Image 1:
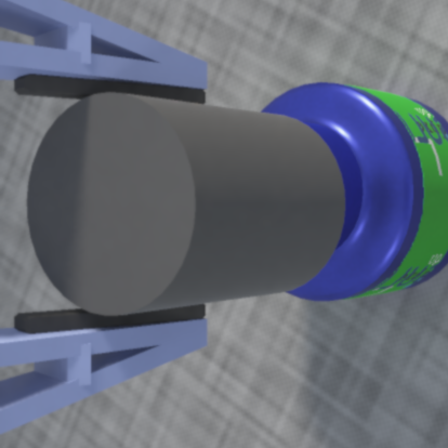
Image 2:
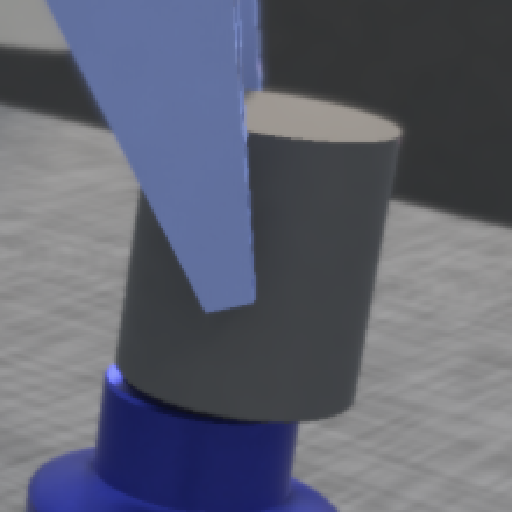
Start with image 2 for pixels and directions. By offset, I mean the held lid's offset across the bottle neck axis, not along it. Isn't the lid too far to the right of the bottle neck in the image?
Yes

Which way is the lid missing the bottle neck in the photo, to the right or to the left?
It's missing it to the right.

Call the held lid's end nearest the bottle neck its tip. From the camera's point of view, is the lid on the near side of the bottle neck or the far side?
The near side.

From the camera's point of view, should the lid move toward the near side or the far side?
Toward the far side.
